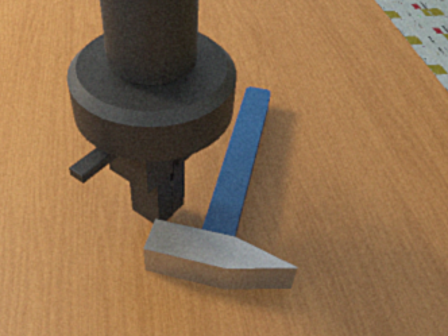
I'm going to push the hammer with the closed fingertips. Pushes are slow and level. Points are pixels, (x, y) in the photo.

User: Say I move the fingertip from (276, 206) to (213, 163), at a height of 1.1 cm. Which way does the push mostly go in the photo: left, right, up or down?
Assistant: left

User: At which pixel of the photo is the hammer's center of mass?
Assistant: (210, 245)

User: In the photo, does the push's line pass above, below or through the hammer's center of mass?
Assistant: Above it

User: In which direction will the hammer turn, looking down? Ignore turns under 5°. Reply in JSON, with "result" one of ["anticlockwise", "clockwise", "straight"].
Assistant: {"result": "anticlockwise"}
